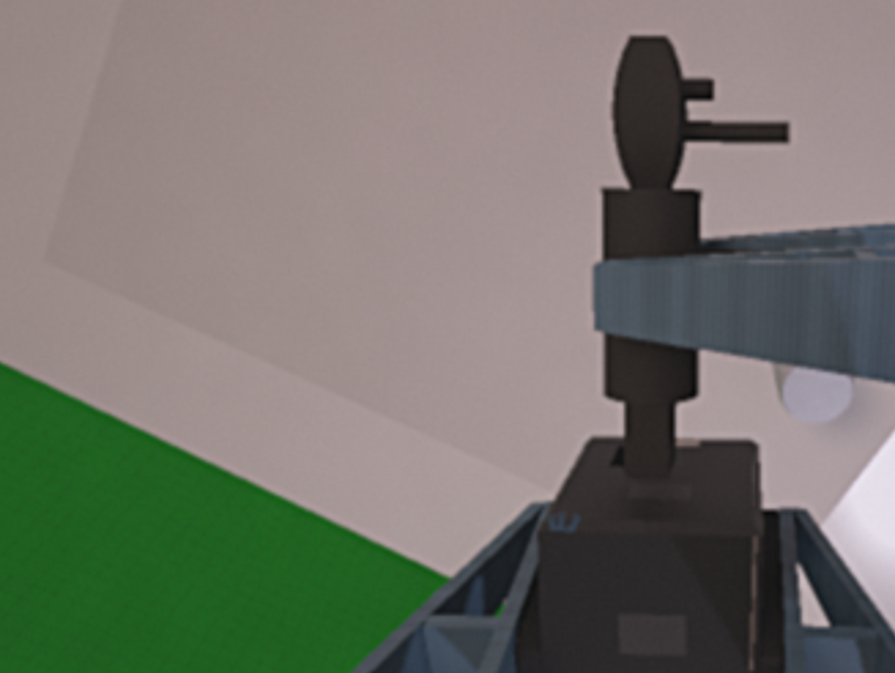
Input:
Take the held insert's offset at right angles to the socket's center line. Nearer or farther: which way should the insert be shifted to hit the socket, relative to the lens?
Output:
Farther

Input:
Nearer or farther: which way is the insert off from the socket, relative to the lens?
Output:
Nearer

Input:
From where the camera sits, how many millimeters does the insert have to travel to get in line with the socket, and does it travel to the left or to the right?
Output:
1 mm, to the left

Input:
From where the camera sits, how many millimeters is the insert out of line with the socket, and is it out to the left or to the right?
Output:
1 mm, to the right
